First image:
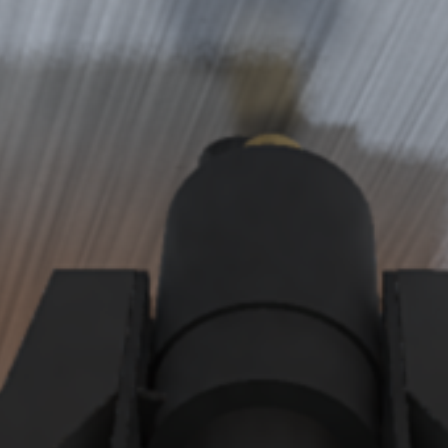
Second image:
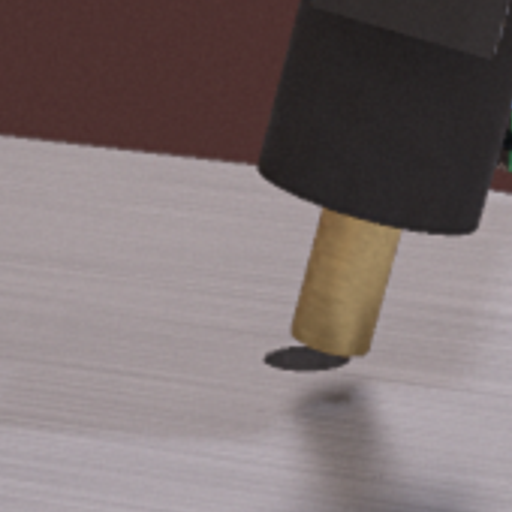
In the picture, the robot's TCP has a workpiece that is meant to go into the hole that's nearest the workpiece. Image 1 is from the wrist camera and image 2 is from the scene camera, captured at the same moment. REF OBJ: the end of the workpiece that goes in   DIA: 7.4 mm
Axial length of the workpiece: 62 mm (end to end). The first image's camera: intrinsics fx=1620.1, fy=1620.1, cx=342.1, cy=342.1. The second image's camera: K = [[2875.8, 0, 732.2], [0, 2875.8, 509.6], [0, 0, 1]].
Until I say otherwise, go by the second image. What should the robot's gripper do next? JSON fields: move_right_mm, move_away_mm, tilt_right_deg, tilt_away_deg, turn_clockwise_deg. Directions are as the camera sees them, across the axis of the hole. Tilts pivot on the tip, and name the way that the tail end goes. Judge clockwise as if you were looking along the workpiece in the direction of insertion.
{"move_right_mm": -2.0, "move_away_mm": 4.0, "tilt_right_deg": -15, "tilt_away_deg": -1, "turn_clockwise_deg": 0}
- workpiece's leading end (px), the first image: [271, 163]
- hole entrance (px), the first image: [236, 164]
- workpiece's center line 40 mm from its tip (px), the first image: [265, 400]
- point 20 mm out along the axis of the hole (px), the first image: [241, 307]
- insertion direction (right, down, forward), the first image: [-0.07, -0.77, 0.63]
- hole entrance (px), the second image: [306, 358]
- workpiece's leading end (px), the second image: [328, 343]
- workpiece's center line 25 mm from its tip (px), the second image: [399, 79]
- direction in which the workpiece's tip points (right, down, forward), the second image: [-0.29, 0.92, 0.27]
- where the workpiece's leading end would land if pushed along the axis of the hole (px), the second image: [329, 371]
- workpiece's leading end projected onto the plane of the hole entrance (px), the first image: [270, 146]
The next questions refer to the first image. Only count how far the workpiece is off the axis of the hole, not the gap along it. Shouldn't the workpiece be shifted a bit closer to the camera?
No
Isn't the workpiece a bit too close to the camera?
Yes
